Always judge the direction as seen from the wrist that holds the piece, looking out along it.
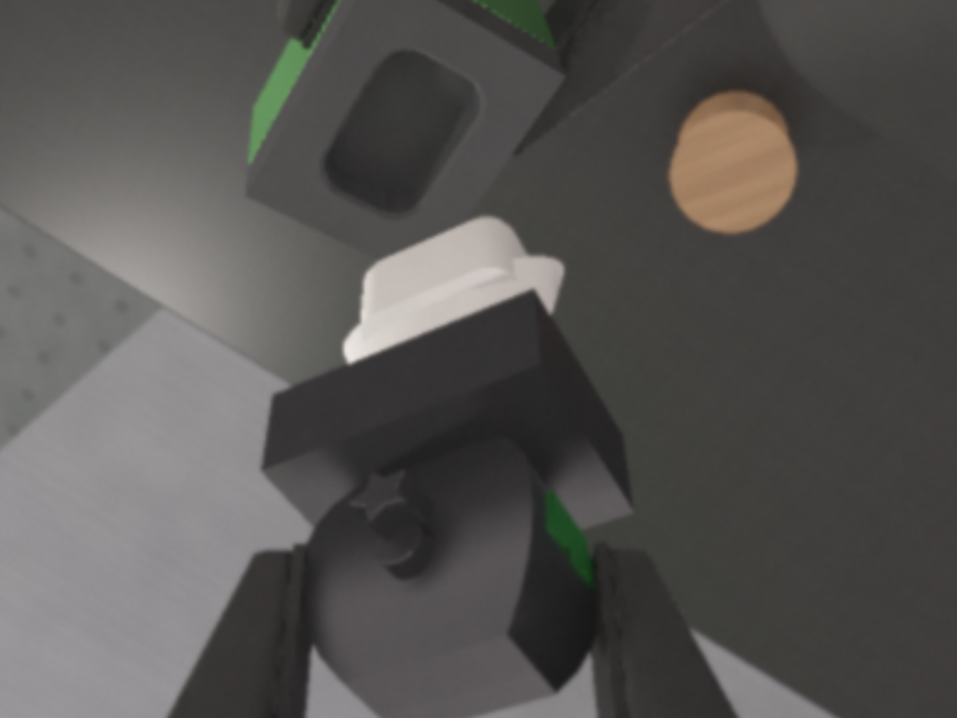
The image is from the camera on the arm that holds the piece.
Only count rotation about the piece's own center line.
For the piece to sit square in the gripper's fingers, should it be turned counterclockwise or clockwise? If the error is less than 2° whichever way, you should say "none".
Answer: Clockwise
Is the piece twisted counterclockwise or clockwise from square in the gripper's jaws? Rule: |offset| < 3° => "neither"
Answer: Counterclockwise
